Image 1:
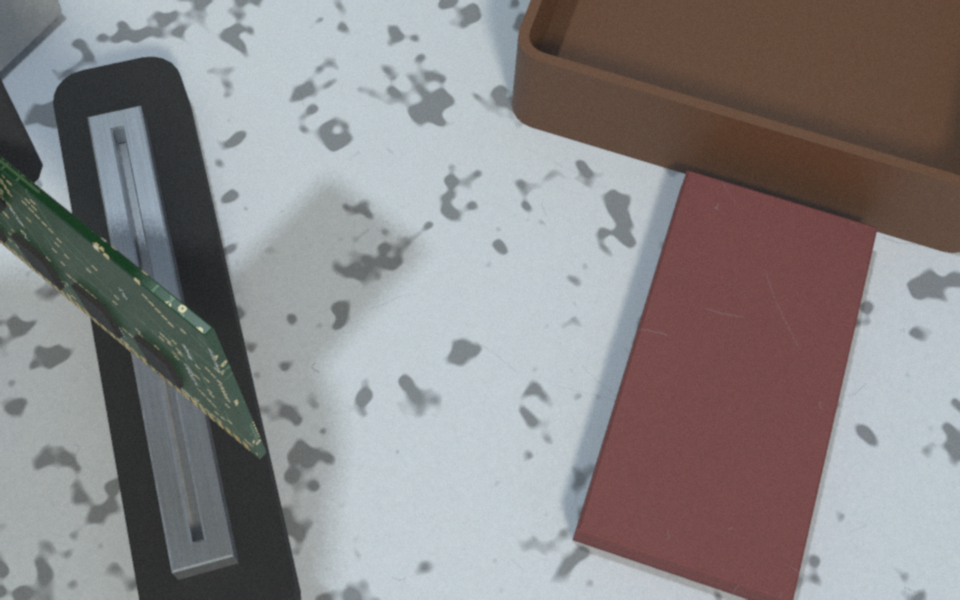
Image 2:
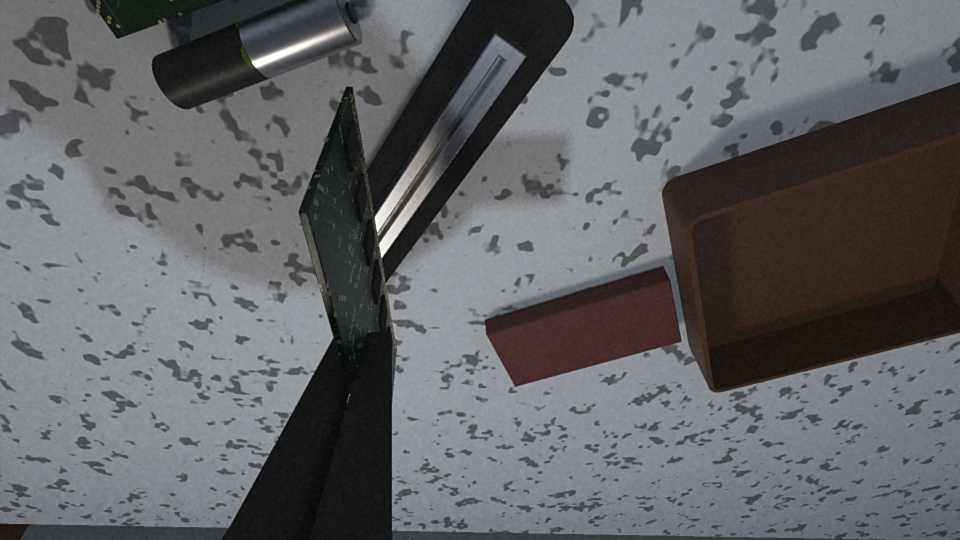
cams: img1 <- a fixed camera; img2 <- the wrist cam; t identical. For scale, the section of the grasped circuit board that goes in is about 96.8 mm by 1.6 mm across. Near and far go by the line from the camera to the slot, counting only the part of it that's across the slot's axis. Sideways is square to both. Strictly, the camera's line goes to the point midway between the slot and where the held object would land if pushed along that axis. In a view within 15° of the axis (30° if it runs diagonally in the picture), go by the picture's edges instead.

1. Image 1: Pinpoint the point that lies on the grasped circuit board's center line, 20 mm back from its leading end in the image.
(30, 239)
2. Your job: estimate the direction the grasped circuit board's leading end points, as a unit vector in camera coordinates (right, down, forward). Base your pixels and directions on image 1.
[-0.04, 0.41, 0.91]
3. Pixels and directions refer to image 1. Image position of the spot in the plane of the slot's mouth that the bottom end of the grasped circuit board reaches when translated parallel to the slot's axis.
(116, 366)
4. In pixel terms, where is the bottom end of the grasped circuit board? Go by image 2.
(376, 243)
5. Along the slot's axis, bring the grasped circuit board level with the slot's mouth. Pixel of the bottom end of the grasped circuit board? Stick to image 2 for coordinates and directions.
(387, 178)
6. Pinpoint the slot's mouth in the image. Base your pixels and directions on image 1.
(154, 319)
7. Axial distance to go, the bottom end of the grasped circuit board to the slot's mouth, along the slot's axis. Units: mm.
38.8 mm
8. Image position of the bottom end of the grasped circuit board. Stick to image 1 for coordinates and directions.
(63, 290)
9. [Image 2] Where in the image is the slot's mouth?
(422, 174)
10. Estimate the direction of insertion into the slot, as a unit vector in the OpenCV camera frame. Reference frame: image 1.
[-0.03, 0.40, 0.91]
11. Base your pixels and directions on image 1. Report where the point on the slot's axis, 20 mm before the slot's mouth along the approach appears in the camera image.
(132, 279)
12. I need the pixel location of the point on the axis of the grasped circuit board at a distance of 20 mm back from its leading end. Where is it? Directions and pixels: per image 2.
(369, 287)
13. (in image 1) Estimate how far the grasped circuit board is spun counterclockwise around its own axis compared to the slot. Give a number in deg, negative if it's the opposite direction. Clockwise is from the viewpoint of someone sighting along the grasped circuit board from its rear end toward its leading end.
35
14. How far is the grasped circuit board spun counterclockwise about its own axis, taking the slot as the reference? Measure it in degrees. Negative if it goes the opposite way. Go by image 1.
35
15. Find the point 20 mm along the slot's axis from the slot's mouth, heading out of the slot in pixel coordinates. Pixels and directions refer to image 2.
(420, 204)
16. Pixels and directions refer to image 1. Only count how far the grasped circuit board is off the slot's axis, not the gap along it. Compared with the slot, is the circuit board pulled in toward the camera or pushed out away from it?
Pulled in
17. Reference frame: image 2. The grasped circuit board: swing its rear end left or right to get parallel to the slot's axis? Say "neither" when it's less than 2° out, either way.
neither
